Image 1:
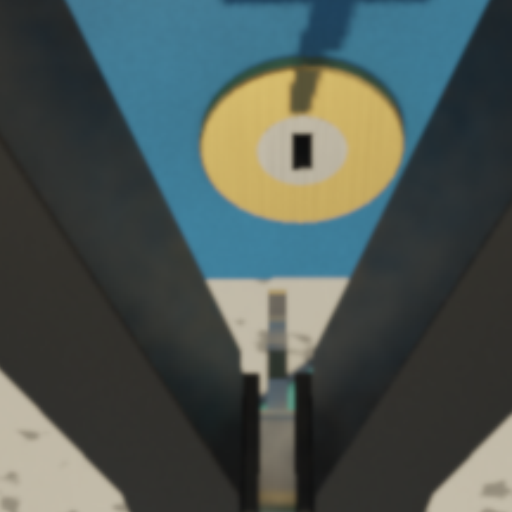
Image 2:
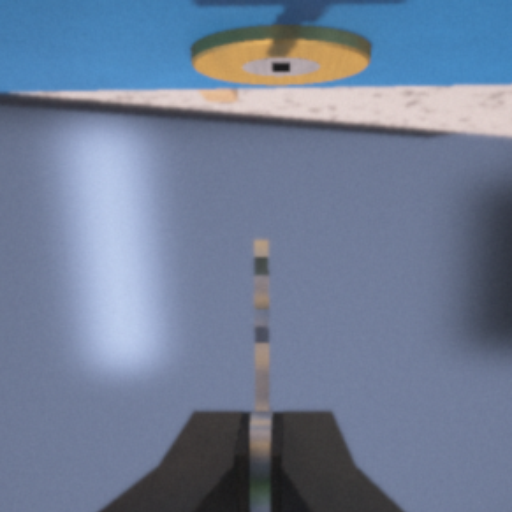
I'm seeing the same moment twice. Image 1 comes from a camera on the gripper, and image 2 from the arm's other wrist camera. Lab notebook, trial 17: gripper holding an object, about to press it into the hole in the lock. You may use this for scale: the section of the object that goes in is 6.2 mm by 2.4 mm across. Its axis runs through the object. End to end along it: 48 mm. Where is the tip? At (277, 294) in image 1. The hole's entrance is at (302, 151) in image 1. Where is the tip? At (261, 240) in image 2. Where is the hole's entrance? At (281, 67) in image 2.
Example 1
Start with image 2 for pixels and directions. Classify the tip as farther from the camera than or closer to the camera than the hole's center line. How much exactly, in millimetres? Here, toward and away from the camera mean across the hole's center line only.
1 mm closer

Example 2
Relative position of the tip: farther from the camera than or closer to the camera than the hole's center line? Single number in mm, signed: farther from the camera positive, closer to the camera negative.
-1

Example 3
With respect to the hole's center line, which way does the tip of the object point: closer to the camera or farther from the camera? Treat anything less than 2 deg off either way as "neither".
farther

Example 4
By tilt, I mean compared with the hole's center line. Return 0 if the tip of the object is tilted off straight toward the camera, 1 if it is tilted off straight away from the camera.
1

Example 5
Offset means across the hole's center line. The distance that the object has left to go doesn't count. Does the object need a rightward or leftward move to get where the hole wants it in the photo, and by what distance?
Rightward, 4 mm

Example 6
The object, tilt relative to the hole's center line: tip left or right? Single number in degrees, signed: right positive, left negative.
1

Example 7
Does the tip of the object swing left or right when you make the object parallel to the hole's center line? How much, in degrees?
1 deg left
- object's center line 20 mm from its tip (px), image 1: (277, 403)
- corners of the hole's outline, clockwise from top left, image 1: (291, 132), (313, 132), (312, 169), (291, 169)
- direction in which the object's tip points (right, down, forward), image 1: [0.00, -0.75, 0.66]
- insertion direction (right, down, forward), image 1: [-0.01, -0.87, 0.50]
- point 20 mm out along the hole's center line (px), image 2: (283, 203)
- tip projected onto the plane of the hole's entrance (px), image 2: (257, 66)
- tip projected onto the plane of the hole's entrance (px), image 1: (274, 146)

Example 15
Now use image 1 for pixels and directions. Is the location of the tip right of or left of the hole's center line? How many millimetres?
4 mm left

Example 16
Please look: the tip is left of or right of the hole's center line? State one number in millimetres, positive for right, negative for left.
-4
